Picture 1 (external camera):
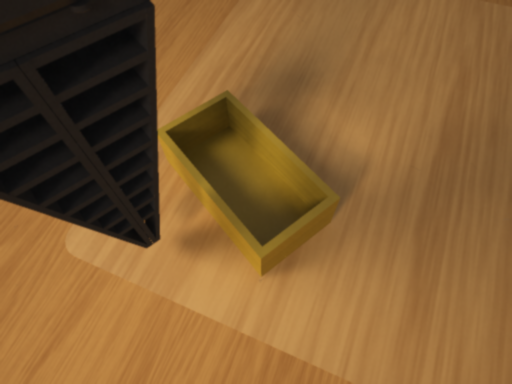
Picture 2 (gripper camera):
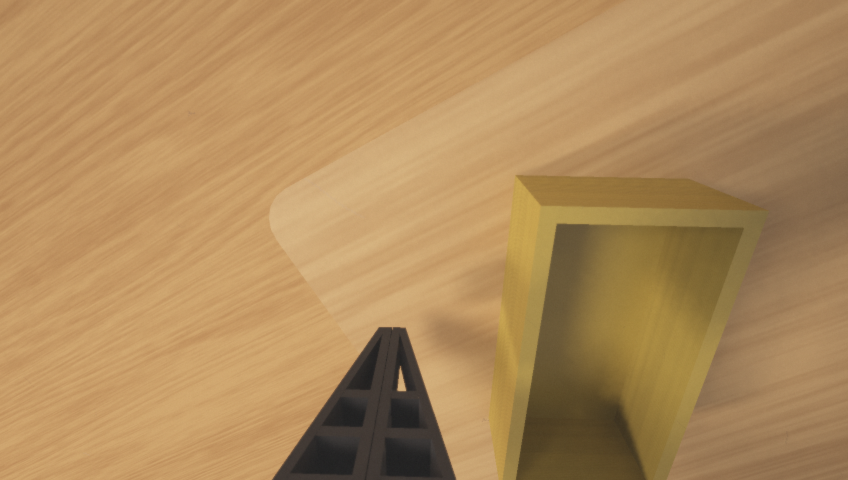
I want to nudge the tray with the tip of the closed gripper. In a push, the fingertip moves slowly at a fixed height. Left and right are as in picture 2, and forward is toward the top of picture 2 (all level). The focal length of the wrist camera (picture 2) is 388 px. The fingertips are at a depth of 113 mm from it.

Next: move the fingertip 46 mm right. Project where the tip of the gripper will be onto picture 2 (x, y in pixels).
(552, 345)

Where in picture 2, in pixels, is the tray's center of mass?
(586, 335)

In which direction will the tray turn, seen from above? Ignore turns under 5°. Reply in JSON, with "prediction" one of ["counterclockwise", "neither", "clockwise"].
{"prediction": "neither"}
